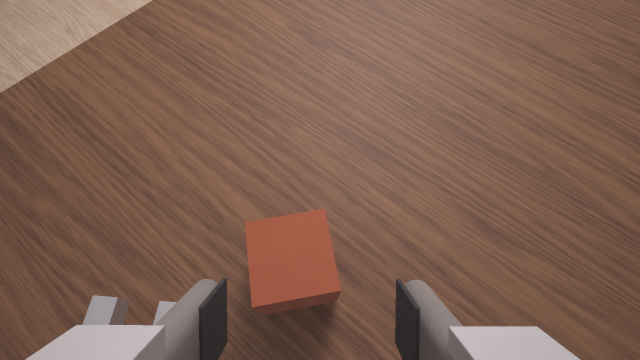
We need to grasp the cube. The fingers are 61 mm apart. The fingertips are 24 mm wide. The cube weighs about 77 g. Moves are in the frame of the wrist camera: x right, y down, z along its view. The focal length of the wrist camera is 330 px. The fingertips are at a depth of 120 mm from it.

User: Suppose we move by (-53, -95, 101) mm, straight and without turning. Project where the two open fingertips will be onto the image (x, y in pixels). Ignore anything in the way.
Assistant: (190, 108) and (281, 108)

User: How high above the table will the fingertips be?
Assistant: 38 mm

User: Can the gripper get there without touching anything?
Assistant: Yes.

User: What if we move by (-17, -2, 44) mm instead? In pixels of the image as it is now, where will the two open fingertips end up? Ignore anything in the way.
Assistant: (219, 271) and (341, 271)

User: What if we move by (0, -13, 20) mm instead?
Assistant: (240, 260) and (384, 261)
